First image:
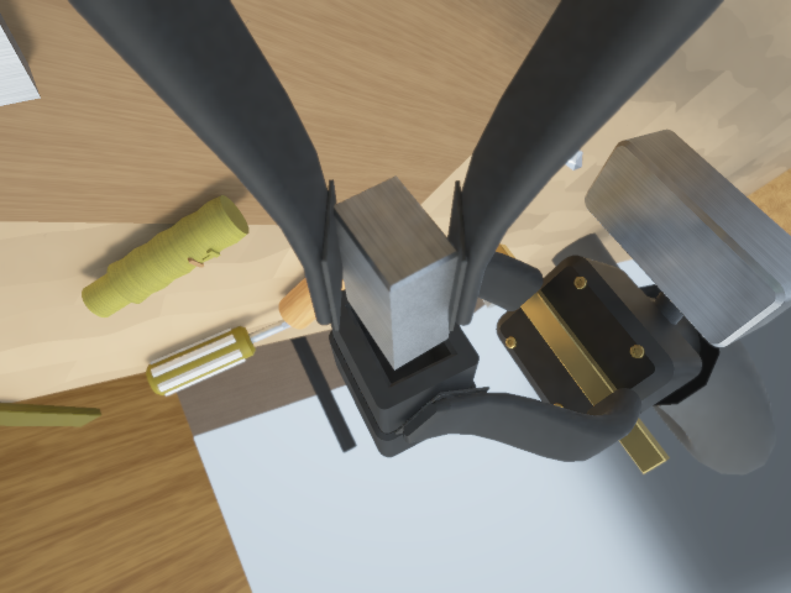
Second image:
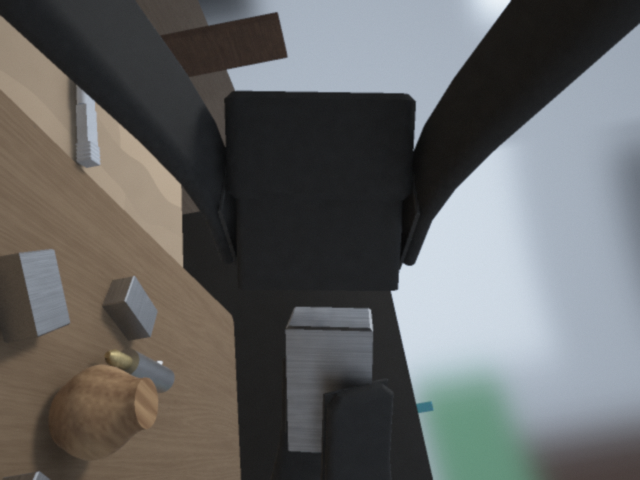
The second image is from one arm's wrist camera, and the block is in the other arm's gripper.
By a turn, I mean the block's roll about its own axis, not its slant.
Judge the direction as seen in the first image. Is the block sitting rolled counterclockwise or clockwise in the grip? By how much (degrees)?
counterclockwise, 32 degrees
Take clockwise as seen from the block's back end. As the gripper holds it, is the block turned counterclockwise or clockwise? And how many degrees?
counterclockwise, 32 degrees
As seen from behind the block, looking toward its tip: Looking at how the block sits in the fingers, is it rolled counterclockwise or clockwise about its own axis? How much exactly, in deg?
counterclockwise, 32 degrees
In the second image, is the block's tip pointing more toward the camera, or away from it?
toward
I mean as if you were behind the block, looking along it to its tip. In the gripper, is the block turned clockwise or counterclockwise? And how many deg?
counterclockwise, 32 degrees
